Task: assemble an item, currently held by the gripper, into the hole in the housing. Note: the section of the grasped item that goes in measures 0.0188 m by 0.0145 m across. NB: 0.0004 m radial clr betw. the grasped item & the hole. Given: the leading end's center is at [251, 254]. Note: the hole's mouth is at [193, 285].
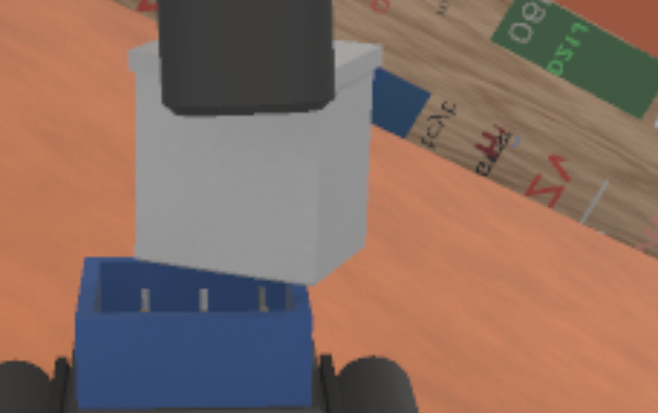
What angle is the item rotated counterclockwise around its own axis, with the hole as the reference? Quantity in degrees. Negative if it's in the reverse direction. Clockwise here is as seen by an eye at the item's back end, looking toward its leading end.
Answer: -24
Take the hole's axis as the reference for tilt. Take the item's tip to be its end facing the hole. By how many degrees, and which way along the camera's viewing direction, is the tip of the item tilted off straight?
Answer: 2° toward the camera
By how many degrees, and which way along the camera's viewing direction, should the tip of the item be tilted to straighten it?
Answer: 2° away from the camera
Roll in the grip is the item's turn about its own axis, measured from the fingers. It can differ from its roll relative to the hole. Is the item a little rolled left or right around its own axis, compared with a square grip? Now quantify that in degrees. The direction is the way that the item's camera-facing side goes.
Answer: left, 21°
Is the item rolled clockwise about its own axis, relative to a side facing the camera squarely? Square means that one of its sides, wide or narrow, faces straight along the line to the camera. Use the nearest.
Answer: yes
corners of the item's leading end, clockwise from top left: [134, 261], [195, 224], [365, 248], [314, 288]
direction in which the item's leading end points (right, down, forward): [-0.03, 0.96, 0.29]
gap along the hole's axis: 0.0037 m
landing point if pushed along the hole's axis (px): [251, 289]
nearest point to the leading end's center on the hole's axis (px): [193, 251]
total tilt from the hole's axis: 2°
